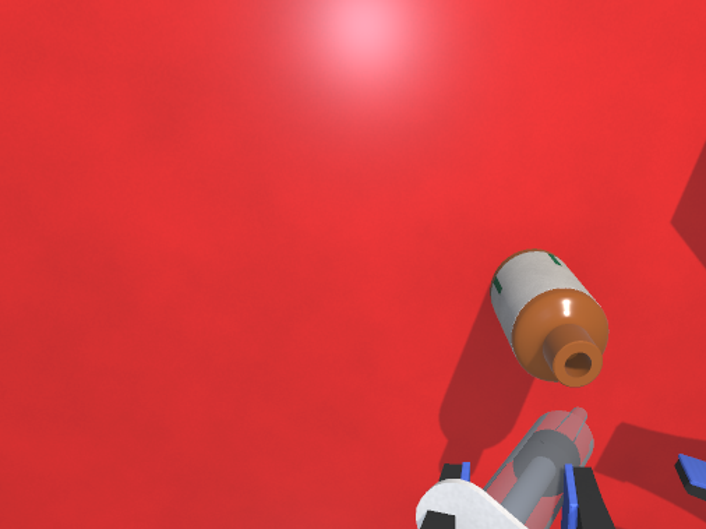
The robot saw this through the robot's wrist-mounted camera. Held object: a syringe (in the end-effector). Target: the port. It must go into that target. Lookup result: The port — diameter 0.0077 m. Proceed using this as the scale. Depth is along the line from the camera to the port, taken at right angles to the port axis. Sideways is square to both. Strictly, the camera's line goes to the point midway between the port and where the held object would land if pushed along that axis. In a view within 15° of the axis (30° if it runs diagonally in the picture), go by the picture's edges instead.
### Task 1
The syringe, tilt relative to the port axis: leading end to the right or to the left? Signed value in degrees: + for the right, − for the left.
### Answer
+22

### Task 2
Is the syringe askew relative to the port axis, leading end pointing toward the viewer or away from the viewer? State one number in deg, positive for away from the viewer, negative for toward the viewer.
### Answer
+20

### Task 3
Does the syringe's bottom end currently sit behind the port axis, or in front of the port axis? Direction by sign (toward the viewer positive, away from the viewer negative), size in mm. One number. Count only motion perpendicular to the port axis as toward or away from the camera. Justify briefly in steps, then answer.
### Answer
Leading end at [578, 415], port at [578, 365]
Gap along the axis ≈ 30.3 mm
Pushed straight in, it lands at [551, 364]
Its miss has a component of 14.2 px toward the viewer
Scale that way ≈ 3.17 px/mm
Offset = 14.2 / 3.17 = 4.5 mm
Final answer: +4.5

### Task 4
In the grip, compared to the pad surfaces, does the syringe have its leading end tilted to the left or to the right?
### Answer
right

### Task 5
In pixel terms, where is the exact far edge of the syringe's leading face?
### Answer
[582, 422]

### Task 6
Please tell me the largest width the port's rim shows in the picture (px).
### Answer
28 px

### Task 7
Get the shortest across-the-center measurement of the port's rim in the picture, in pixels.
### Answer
24 px

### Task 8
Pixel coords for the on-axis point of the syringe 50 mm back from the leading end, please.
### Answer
[513, 512]

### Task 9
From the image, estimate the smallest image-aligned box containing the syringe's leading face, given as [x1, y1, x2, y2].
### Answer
[570, 407, 587, 422]

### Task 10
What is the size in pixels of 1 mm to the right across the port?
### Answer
3.6

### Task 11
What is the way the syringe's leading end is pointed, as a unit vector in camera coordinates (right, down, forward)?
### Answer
[0.40, -0.37, 0.84]

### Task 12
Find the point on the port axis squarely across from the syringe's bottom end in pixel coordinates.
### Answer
[609, 415]

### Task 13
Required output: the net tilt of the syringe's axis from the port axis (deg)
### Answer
29 degrees
